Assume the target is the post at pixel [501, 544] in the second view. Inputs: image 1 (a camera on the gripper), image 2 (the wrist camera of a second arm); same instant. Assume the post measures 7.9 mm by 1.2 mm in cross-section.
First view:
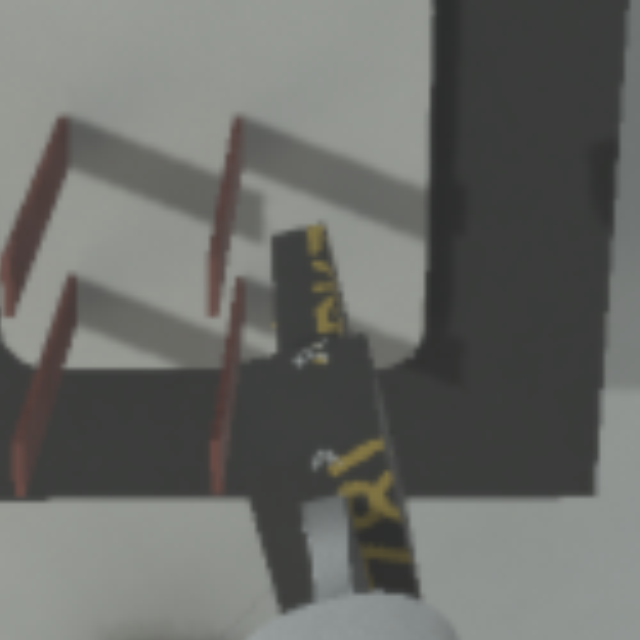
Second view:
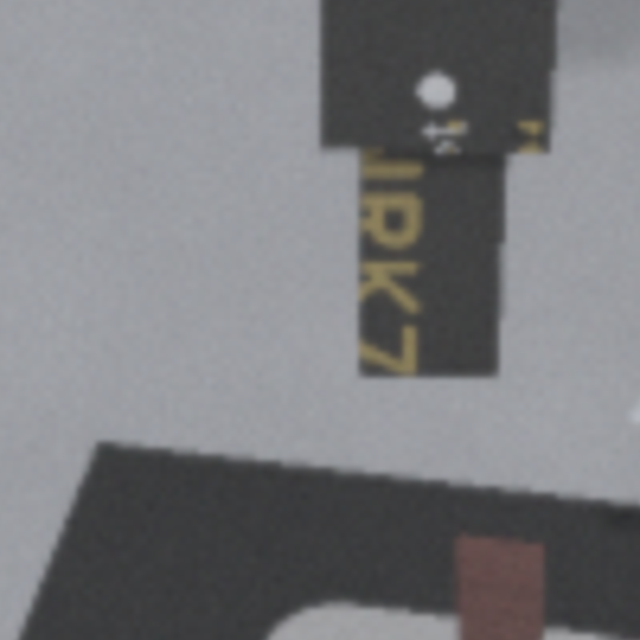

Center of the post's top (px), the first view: (212, 288)
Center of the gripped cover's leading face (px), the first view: (309, 276)
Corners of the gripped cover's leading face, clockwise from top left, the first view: (269, 233), (324, 220), (348, 317), (293, 330)
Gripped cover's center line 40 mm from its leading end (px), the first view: (336, 553)
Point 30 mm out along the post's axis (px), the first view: (181, 466)
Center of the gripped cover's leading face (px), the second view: (427, 359)
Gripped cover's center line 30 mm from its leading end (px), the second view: (435, 65)
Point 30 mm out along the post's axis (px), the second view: (503, 279)
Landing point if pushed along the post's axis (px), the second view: (428, 451)
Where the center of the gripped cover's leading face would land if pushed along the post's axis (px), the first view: (313, 221)
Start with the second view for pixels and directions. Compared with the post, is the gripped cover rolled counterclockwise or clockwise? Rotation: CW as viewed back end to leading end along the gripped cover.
Counterclockwise
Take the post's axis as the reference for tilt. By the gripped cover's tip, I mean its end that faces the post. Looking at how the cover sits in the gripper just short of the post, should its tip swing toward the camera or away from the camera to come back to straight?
Its tip should swing 5° away from the camera.
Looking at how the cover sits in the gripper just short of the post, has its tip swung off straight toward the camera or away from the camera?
Its tip has swung 5° toward the camera.
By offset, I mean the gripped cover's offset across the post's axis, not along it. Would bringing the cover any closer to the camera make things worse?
No
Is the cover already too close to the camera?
No
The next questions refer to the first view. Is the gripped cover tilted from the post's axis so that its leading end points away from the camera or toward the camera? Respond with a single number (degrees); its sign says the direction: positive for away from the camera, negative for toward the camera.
0
